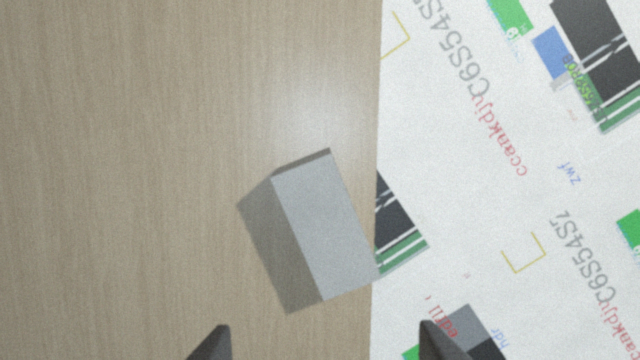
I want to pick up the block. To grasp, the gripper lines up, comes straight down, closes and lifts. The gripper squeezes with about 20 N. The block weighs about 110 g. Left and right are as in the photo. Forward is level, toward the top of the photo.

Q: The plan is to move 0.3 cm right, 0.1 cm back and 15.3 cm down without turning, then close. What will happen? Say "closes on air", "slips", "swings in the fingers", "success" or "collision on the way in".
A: success

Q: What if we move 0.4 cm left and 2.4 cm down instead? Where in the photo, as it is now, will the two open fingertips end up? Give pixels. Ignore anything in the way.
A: (234, 308) and (393, 304)

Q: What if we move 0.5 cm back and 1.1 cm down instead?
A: (238, 339) and (410, 335)

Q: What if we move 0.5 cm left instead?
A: (215, 345) and (402, 340)
